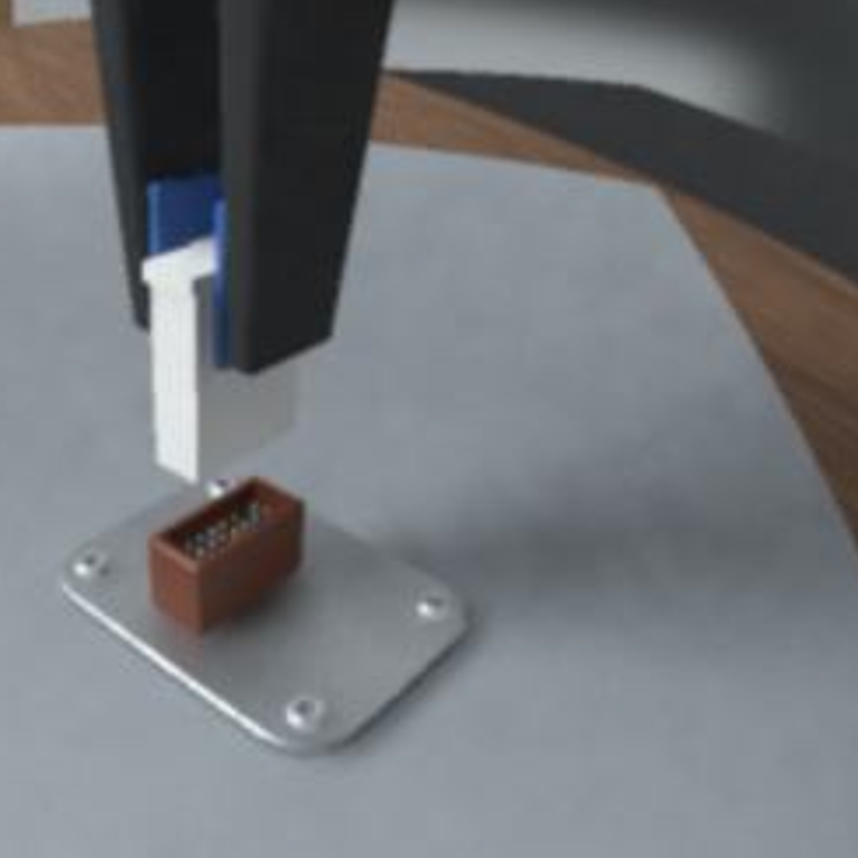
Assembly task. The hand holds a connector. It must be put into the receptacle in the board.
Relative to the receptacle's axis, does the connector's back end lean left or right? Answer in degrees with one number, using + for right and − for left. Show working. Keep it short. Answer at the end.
Leading end at [228, 446]
10 mm back along its center line: [229, 372]
If it were straight, that would be at [229, 372]
The difference has a component of 0.0 px right
At about 8.77 px/mm, that's 0.0 / 8.77 = 0.0 mm
Its back end leans asin(0.0 / 10) = 0° that way
Final answer: 0

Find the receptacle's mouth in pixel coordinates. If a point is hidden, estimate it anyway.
[228, 517]

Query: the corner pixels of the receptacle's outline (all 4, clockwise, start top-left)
[158, 536], [255, 479], [294, 500], [198, 561]

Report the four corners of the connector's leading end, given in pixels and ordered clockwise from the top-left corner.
[158, 463], [257, 412], [295, 430], [196, 485]

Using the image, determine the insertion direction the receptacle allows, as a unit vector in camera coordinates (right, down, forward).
[-0.04, 0.78, 0.63]

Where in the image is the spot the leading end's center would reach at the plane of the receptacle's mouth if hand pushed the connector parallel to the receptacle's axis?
[228, 517]
